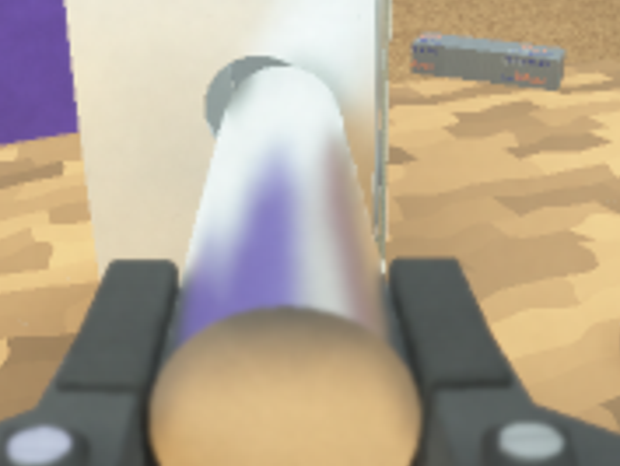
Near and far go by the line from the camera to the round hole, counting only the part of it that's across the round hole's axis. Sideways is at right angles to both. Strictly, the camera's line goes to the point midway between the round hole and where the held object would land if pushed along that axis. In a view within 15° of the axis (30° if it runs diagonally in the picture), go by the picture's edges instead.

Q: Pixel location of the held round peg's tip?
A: (282, 123)

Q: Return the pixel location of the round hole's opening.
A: (260, 110)

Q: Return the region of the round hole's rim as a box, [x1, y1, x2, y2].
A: [204, 56, 318, 163]

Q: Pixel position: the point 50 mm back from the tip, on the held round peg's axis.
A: (282, 202)

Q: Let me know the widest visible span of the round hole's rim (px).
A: 115 px

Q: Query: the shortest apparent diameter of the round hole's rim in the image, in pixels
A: 106 px

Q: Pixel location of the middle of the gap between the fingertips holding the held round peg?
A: (283, 310)

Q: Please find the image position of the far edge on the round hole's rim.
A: (240, 159)

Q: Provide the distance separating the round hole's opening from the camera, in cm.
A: 18.7 cm

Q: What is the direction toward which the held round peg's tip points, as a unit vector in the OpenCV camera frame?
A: [-0.01, -0.34, 0.94]

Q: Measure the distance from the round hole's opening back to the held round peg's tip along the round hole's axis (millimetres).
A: 4 mm

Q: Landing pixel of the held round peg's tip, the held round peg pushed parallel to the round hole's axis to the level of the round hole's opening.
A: (284, 116)

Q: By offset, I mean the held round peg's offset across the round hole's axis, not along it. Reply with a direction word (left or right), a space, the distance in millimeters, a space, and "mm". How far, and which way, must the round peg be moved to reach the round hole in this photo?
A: left 5 mm

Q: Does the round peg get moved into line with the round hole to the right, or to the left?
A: left

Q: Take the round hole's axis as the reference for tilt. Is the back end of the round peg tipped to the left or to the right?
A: right

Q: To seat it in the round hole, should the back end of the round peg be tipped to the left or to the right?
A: left

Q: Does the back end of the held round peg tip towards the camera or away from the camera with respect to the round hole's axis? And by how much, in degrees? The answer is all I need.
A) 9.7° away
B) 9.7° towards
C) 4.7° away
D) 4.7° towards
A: B

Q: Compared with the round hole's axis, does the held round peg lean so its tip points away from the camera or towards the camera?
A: Away
